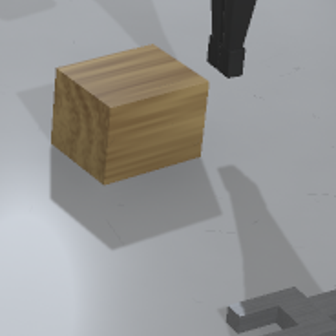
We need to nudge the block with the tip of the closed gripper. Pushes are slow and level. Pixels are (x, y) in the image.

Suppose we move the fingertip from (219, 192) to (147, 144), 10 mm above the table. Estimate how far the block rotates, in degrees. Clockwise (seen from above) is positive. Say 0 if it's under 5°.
0
